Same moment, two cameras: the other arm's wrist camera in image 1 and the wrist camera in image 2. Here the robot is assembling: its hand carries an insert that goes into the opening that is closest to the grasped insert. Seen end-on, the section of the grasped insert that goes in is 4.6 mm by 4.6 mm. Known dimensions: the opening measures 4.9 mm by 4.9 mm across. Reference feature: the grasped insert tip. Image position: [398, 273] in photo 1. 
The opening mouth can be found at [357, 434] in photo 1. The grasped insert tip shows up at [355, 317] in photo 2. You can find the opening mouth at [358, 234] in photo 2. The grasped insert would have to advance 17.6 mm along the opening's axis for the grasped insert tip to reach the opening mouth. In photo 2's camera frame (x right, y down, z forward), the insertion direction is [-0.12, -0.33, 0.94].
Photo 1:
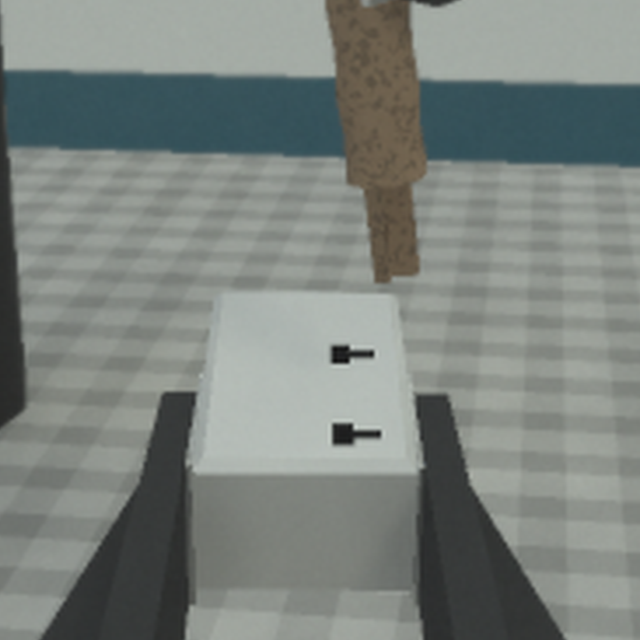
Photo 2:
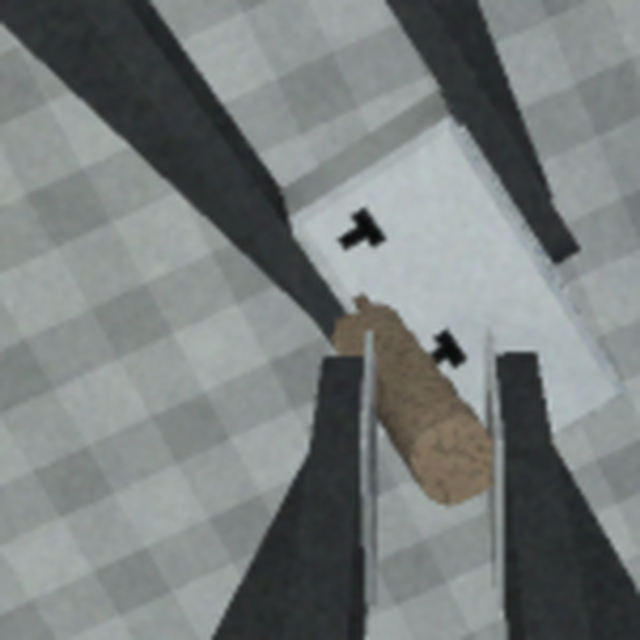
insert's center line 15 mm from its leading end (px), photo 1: [383, 138]
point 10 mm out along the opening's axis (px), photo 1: [358, 351]
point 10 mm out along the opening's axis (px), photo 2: [364, 257]
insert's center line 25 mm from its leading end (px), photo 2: [398, 380]
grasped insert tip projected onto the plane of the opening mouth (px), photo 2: [345, 271]
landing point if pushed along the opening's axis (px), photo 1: [393, 420]

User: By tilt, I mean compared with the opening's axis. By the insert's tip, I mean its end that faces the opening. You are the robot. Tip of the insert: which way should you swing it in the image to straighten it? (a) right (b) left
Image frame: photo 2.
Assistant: a

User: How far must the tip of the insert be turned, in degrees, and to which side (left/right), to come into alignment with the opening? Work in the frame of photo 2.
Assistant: 7.2 degrees, right

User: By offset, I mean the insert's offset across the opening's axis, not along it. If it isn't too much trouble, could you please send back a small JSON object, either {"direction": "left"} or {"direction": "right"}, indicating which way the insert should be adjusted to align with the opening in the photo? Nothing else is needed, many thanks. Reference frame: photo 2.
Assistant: {"direction": "right"}

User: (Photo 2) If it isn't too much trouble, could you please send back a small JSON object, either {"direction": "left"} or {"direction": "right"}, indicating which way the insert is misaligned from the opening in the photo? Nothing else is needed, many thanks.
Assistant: {"direction": "left"}

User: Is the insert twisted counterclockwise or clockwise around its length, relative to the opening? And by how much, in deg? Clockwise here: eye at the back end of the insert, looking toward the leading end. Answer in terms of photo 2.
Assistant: Hard to tell from this view: somewhere between 25.0° clockwise and 3.0° counterclockwise. I'd look again from closer, or from another side.

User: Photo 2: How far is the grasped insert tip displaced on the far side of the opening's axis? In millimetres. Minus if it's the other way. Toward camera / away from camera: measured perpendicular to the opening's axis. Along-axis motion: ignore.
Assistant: 4.5

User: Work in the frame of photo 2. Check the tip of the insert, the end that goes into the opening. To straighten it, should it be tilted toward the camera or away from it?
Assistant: Toward the camera

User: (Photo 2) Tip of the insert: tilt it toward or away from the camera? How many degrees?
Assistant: Toward, 2.3°

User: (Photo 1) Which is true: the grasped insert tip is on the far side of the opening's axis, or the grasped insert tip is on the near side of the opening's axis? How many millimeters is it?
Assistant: 3.4 mm to the far side
